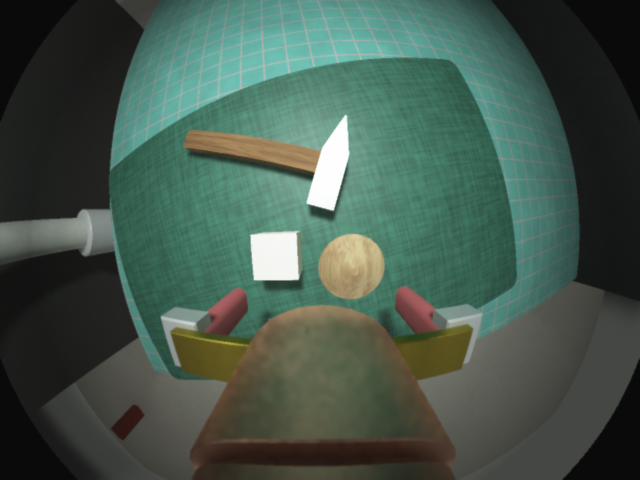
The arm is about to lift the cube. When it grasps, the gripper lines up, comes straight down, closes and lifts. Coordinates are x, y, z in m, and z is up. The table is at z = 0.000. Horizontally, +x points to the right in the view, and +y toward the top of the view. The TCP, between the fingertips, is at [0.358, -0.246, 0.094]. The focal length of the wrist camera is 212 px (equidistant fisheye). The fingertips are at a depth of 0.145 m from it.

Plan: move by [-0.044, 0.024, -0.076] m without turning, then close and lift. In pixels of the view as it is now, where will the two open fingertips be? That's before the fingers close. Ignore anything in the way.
[232, 253] and [331, 253]

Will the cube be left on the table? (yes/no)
no

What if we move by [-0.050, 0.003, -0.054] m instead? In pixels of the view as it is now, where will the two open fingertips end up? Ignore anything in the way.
[219, 276] and [325, 278]

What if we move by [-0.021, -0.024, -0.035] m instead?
[241, 310] and [357, 311]

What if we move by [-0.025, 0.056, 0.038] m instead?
[182, 227] and [379, 223]

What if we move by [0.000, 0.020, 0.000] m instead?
[245, 276] and [397, 274]
